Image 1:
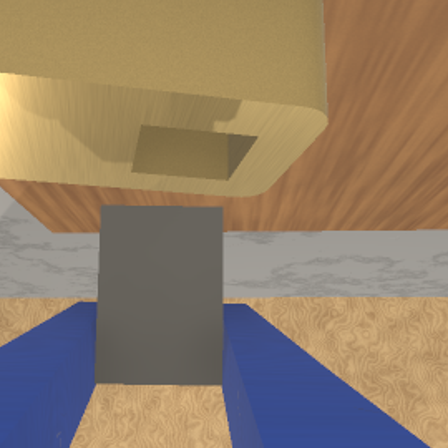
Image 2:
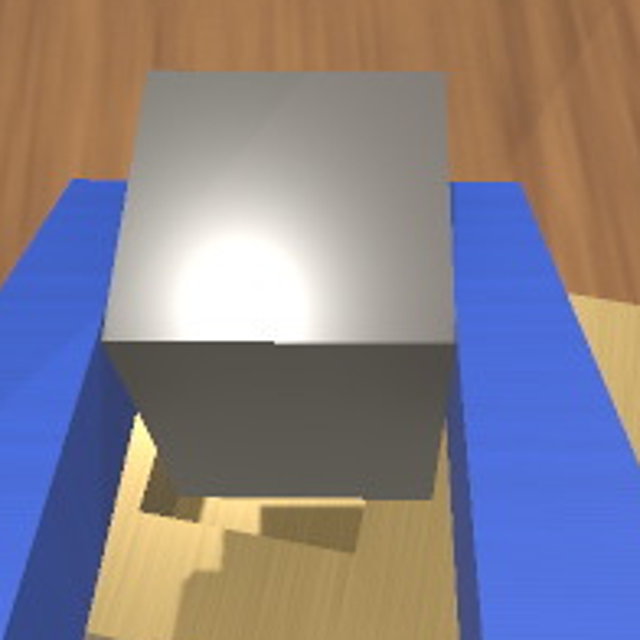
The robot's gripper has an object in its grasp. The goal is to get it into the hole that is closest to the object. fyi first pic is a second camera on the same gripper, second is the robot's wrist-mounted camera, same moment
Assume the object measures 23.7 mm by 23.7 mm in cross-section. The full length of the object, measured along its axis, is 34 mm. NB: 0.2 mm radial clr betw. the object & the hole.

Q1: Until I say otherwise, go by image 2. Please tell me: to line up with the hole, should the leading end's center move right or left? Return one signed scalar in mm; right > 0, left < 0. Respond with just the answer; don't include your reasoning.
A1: -5.1

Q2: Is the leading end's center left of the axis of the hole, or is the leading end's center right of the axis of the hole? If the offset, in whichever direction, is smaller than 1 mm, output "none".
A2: Right

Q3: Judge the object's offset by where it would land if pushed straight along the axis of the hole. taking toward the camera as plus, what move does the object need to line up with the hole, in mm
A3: -1.6 mm

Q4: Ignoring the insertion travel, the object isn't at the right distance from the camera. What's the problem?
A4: It's too close to the camera.

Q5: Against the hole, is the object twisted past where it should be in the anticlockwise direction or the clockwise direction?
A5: anticlockwise

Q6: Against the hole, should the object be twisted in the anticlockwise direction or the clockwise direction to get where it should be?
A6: clockwise

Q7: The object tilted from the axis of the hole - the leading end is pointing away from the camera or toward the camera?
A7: Toward
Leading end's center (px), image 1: [164, 221]
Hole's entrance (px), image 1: [189, 155]
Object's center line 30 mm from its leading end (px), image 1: [161, 361]
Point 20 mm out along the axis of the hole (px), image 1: [188, 243]
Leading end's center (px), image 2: [311, 381]
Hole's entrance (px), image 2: [271, 425]
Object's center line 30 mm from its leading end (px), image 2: [291, 223]
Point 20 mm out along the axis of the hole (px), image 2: [253, 361]
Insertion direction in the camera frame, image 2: [0.02, 0.51, 0.86]
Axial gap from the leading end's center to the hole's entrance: 15.3 mm
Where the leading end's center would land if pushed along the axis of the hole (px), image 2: [318, 428]
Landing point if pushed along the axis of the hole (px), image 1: [165, 155]

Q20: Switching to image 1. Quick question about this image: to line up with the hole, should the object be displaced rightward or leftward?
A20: It should be displaced rightward.
